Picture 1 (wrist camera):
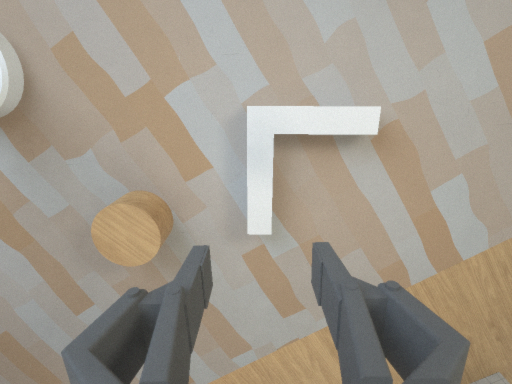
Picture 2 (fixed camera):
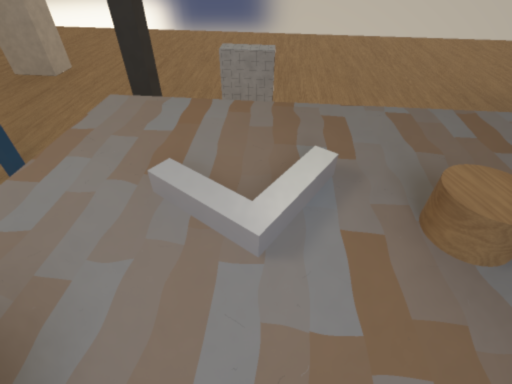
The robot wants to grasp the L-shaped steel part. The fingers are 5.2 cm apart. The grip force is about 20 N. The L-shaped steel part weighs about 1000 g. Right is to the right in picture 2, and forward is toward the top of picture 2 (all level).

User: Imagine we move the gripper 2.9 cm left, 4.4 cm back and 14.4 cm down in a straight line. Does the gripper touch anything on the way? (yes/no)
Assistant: yes
